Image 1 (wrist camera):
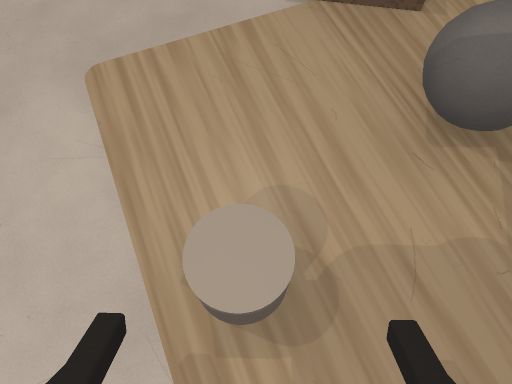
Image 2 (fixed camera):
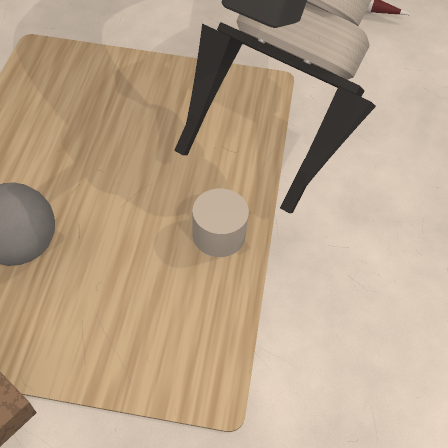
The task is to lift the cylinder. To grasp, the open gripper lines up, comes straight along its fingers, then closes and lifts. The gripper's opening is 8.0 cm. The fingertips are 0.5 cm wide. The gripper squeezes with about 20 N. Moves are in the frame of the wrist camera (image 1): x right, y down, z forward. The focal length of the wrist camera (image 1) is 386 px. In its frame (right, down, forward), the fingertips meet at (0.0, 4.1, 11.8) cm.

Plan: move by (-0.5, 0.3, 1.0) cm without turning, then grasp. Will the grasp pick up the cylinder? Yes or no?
No

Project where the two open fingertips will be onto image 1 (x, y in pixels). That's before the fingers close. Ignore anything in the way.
(121, 322) and (360, 328)
